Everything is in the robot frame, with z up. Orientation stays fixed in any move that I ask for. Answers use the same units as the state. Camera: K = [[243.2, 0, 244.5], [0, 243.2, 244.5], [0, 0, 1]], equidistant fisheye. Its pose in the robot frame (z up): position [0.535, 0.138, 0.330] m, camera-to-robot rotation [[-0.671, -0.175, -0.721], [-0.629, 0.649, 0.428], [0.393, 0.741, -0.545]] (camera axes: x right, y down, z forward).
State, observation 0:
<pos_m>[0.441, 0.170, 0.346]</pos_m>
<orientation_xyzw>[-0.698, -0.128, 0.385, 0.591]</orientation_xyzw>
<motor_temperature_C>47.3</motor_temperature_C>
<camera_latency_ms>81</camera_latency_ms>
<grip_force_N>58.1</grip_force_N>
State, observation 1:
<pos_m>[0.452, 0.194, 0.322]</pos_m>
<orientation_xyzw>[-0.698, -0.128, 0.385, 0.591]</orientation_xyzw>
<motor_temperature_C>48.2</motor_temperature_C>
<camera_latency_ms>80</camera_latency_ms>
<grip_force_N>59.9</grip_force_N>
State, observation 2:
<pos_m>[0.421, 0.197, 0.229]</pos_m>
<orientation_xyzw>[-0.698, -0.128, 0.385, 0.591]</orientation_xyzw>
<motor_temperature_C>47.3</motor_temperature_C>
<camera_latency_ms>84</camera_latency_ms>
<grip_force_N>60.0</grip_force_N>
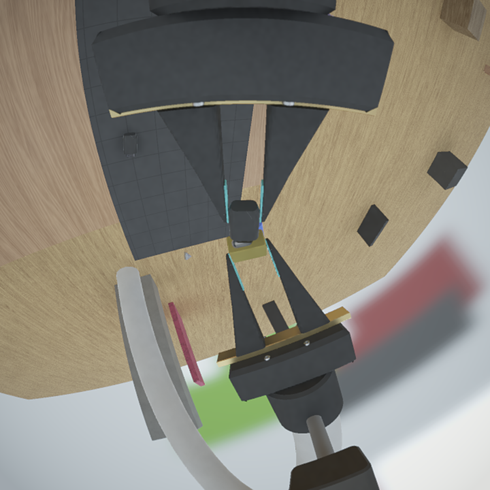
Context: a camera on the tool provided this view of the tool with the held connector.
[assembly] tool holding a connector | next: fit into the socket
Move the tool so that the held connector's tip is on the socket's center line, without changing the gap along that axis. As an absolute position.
[0.422, 0.199, 0.229]
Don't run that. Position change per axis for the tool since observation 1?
[-0.031, 0.003, -0.093]
